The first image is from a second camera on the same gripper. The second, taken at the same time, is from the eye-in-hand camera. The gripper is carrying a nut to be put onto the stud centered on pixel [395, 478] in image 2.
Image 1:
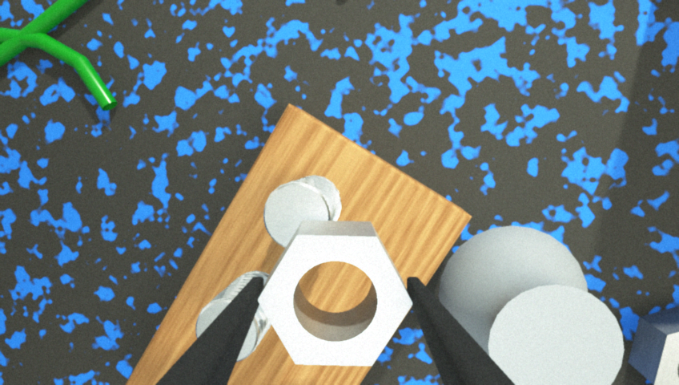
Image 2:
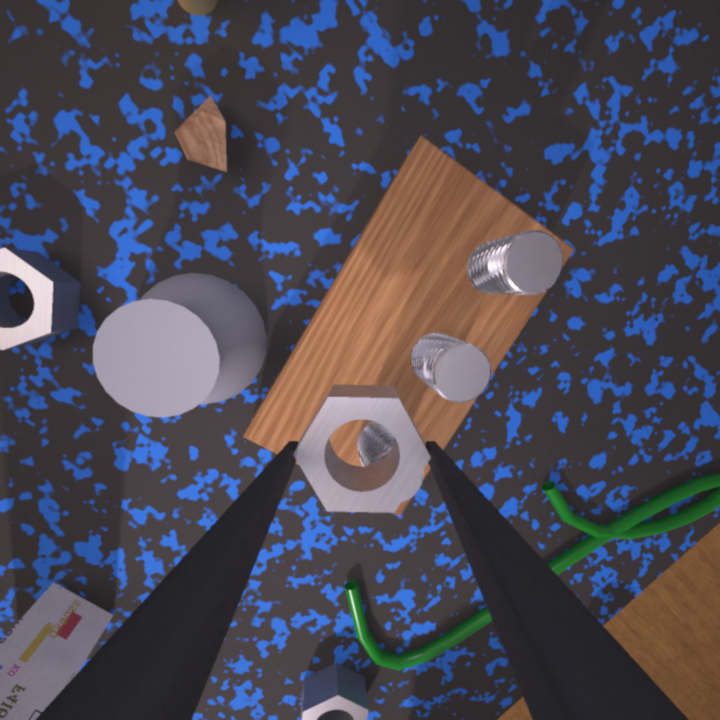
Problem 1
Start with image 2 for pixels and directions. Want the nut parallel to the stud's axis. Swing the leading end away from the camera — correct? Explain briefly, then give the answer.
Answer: If it were straight, the nut would be seen about 23° from end-on
It's seen about 19° from end-on
Its back end leans 23 - 19 = 4° toward the camera, so its leading end points away from the camera
=> no

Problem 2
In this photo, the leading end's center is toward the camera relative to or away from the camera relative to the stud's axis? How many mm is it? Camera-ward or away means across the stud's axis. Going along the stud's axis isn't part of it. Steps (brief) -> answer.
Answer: Image 2: leading end at [362, 435], stud at [395, 478]
Image 1: leading end at [335, 277], stud at [296, 217]
Let g be the gap along the axis, d the offset away from image 2's camera, and s the offset to the right in image 2
s ≈ -5.3 mm
In image 2 it looks -15.7 mm out along the axis: 0.5 g + 0.87 d + 0.03 s = -15.7
In image 1 it looks 19.8 mm across the axis (down is positive): -0.95 d - 0.32 s = 19.8
Solving: g = 2.1 mm, d = -19.1 mm
=> 19.1 mm toward

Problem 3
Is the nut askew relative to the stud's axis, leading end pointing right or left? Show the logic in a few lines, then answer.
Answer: Leading end at [362, 435]
10 mm back along its center line: [362, 446]
If it were straight, that would be at [366, 448]
The difference has a component of 3.2 px left
At about 3.5 px/mm, that's 3.2 / 3.5 = 0.9 mm
Its back end leans asin(0.9 / 10) = 5° that way, so its leading end points right
=> right

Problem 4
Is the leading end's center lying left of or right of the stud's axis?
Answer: left
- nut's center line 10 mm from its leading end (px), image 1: [335, 290]
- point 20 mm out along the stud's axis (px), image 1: [279, 230]
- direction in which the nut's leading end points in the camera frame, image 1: [0.00, -0.13, 0.99]
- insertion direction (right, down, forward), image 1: [0.11, -0.08, 0.99]
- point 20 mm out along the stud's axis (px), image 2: [409, 512]
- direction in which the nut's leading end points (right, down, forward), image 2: [0.00, -0.13, 0.99]
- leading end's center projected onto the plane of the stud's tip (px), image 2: [361, 432]
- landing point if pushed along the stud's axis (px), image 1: [336, 275]

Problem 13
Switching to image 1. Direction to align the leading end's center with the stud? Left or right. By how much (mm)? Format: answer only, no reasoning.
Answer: 11.3 mm left

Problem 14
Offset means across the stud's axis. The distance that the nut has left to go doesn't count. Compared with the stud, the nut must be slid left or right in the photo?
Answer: Left

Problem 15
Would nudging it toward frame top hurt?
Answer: No

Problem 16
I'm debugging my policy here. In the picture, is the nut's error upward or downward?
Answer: Downward
